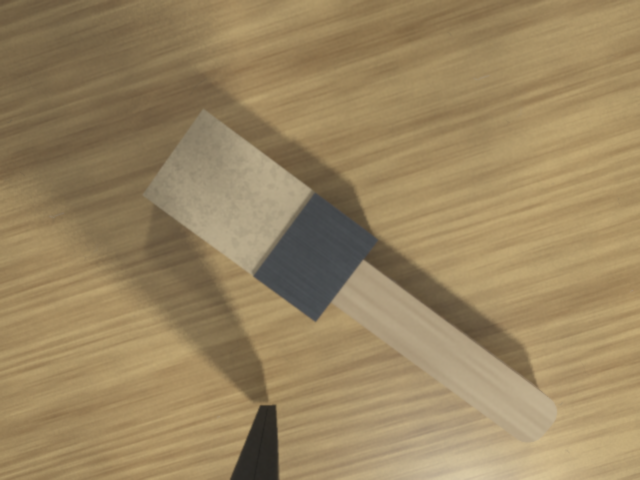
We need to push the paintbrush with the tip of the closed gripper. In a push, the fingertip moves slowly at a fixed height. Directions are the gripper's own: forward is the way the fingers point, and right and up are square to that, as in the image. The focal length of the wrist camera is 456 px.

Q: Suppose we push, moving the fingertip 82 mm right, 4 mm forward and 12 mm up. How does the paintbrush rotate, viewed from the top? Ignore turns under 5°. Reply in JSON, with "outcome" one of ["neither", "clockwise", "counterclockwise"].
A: {"outcome": "counterclockwise"}
